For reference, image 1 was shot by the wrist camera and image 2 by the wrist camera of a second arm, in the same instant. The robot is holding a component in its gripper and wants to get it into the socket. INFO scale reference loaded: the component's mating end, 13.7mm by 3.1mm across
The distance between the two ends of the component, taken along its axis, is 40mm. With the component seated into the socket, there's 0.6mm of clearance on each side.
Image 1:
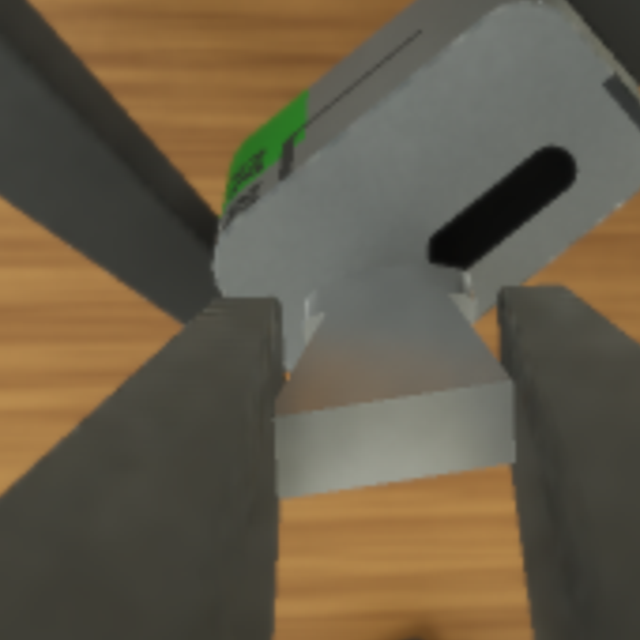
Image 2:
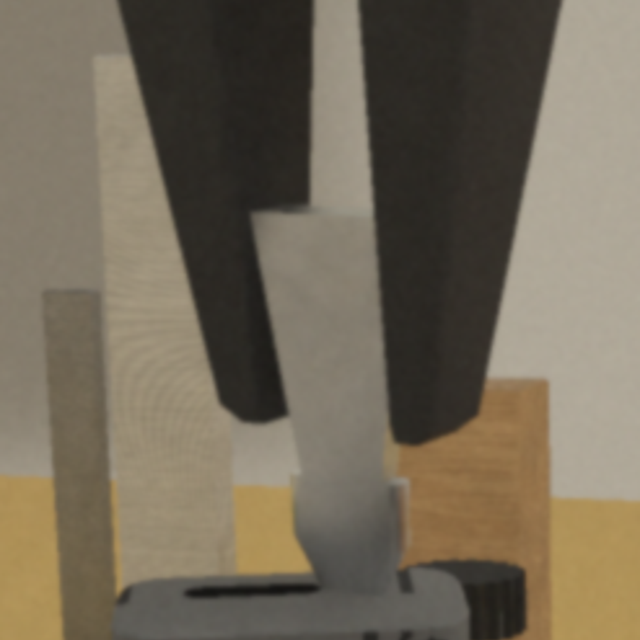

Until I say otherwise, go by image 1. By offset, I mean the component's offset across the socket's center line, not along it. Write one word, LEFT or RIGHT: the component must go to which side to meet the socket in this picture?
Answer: RIGHT
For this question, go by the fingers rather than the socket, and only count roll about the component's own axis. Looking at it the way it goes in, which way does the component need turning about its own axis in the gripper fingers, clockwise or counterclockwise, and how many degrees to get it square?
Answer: 7° clockwise
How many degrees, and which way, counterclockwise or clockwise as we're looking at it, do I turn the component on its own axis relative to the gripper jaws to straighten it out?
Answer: 7 degrees clockwise
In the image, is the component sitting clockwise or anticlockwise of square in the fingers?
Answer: anticlockwise
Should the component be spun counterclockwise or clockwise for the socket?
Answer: Counterclockwise
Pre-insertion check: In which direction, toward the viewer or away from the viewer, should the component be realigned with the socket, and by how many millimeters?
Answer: Toward the viewer, 4.5 mm
